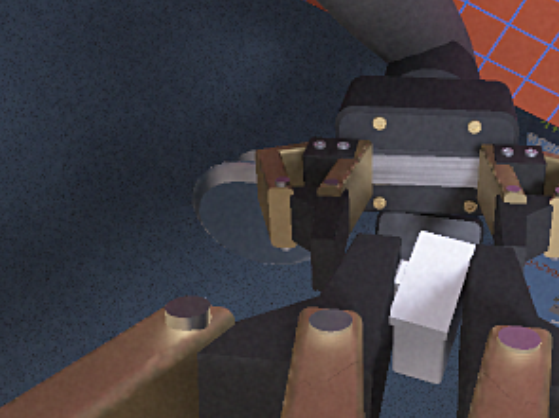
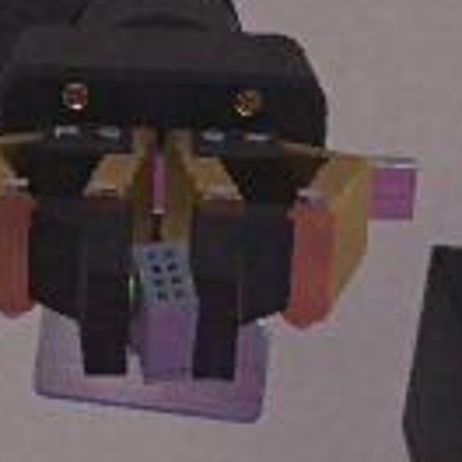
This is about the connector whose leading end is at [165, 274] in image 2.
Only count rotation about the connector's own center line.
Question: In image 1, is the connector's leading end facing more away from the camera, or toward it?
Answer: Away

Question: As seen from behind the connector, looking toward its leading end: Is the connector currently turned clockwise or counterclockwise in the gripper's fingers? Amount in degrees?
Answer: Clockwise, 12°

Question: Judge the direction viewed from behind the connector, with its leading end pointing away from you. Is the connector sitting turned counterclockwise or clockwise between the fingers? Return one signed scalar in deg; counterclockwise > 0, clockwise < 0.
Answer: -12

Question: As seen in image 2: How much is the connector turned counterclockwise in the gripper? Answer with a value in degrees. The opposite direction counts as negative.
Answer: 12

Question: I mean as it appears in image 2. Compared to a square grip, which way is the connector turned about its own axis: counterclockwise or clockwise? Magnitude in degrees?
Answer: Counterclockwise, 12°
